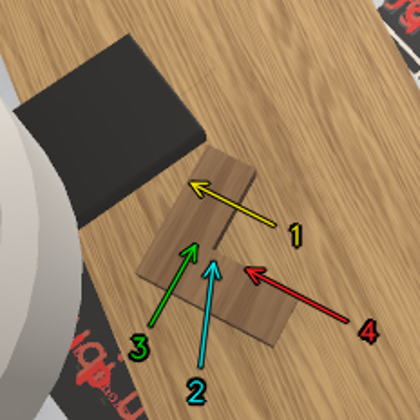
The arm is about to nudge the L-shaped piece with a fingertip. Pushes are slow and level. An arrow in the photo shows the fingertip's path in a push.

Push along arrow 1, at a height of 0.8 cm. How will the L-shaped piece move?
It slides, and turns counterclockwise by about 40° (seen from above).
